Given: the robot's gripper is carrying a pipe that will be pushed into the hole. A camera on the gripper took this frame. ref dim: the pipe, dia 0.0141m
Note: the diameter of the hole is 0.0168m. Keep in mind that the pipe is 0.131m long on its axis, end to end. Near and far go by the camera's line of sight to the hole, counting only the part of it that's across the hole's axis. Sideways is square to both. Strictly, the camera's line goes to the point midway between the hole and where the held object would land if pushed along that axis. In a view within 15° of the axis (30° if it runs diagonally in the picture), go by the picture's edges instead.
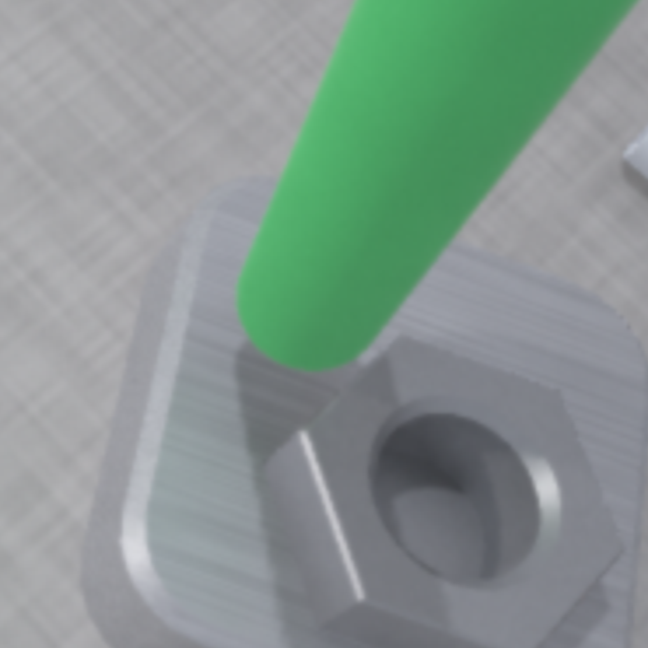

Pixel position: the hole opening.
(465, 490)
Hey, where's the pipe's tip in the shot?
(310, 299)
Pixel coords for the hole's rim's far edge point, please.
(519, 442)
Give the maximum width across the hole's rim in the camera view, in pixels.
185 px
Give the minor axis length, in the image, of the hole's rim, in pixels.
146 px
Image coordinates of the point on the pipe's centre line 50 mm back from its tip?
(407, 133)
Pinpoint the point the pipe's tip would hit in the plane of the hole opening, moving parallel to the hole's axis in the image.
(299, 310)
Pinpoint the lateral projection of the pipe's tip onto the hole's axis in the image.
(478, 481)
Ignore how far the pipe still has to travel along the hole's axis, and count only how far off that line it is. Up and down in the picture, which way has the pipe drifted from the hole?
Up
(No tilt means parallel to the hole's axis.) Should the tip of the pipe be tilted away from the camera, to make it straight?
No
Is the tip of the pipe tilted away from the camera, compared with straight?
Yes
